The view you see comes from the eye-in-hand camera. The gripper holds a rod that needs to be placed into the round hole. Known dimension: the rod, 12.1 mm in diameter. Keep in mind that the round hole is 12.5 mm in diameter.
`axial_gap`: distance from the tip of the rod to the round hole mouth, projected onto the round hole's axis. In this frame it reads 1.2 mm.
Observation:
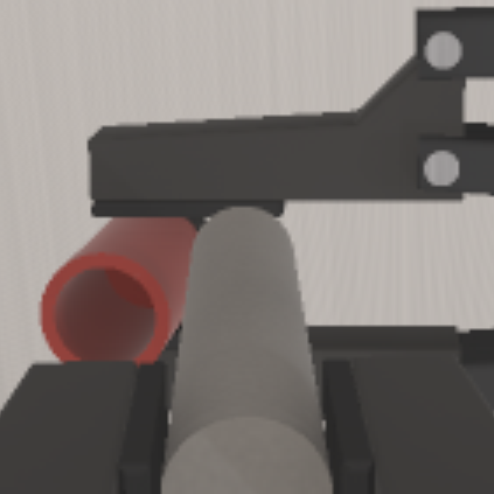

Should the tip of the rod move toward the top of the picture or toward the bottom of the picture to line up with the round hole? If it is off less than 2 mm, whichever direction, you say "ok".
Down
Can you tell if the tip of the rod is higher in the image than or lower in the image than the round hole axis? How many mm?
Higher, 8 mm
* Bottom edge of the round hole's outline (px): (106, 367)
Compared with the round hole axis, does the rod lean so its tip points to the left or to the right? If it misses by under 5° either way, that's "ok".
Left
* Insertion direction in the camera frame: [0.10, -0.24, 0.97]
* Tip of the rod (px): (242, 256)
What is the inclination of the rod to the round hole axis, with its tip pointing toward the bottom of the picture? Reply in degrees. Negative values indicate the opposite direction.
1
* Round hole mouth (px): (104, 317)
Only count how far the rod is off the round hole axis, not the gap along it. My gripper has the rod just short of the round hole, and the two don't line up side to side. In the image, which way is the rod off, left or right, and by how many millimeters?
Right, 17 mm
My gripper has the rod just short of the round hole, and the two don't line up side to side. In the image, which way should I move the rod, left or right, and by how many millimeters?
Left, 17 mm
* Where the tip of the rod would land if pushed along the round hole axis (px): (244, 254)
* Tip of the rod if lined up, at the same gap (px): (102, 320)
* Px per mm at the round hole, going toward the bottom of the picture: 8.0
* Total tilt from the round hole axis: 8°
